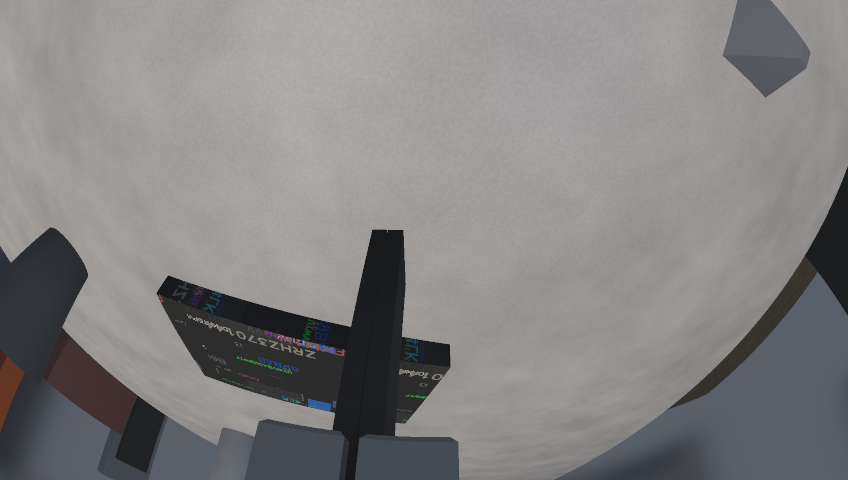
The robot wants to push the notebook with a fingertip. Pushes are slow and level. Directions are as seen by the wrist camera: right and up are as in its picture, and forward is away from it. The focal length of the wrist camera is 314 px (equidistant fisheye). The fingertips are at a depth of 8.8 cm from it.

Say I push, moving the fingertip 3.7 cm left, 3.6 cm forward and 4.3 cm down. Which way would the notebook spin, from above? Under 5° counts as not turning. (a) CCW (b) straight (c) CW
b
